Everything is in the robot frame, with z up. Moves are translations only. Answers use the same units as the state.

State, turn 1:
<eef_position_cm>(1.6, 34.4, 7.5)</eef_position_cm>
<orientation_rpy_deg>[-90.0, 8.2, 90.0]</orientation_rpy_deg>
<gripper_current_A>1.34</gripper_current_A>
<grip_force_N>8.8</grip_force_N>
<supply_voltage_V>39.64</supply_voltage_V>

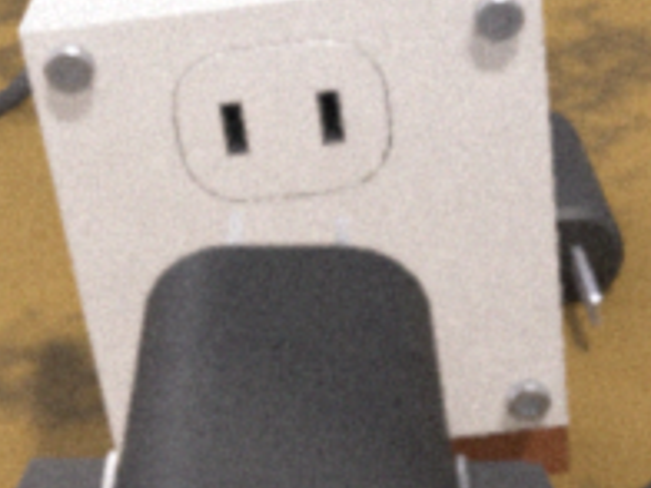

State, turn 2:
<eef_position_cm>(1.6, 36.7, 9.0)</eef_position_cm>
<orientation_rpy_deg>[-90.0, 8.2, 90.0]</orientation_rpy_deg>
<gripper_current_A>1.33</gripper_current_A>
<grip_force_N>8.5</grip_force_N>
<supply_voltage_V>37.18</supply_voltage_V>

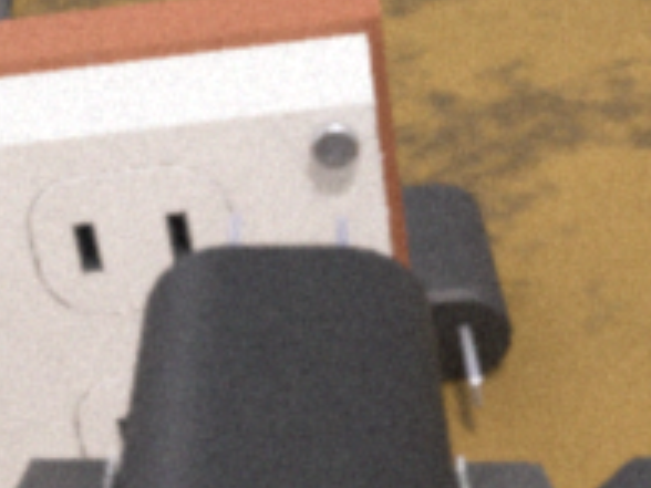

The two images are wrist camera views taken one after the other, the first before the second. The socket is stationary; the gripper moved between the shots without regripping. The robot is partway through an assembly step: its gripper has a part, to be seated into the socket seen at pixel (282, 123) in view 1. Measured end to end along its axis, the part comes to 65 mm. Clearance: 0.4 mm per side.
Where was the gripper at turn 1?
(1.6, 34.4, 7.5)
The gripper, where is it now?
(1.6, 36.7, 9.0)
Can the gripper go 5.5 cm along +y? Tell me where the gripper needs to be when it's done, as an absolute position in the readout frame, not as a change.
(1.6, 42.2, 9.0)
